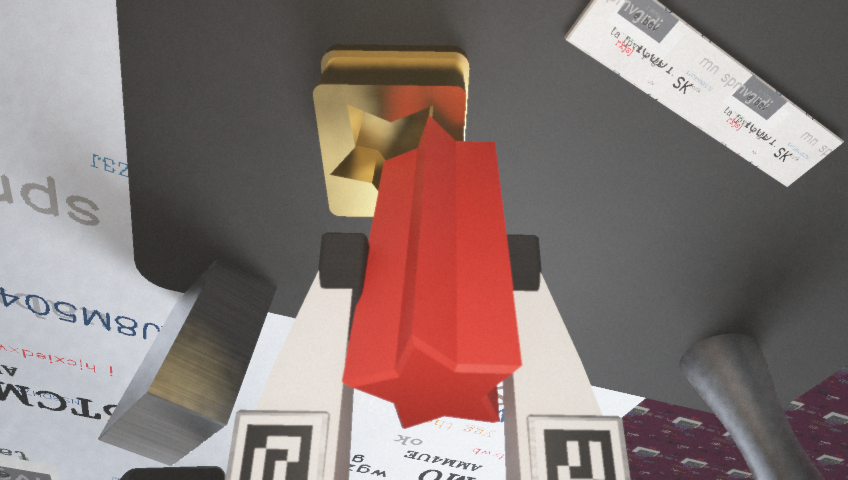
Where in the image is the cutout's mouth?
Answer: [392, 157]

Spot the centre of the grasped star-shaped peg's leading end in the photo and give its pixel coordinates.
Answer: [442, 164]

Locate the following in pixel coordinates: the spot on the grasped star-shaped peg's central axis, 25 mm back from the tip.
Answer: [440, 218]

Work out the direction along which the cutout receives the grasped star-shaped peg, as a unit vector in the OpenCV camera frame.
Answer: [0.02, -0.63, 0.77]

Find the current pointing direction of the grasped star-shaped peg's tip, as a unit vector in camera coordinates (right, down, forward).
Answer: [0.05, -0.68, 0.73]

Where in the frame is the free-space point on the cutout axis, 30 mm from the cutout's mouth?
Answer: [383, 215]

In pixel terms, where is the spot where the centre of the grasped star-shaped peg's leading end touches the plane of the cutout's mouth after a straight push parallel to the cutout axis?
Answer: [442, 157]

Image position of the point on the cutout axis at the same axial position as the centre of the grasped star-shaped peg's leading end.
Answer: [391, 164]

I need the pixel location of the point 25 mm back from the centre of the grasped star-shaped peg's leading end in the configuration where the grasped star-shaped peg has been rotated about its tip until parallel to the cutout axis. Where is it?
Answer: [443, 214]

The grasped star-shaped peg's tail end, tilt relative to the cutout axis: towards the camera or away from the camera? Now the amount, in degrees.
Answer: 4° away

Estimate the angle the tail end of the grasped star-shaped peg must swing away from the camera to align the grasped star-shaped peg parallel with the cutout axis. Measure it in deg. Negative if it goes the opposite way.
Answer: -4

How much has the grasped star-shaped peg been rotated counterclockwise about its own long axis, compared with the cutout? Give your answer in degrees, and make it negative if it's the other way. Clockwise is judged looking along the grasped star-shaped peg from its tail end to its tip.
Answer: -22

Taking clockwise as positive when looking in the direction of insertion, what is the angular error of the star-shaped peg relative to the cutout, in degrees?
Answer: 22°

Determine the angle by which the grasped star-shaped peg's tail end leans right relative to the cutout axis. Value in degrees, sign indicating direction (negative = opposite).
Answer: -1

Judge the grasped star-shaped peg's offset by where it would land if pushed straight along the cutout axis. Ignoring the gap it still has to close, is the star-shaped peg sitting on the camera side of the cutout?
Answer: Yes
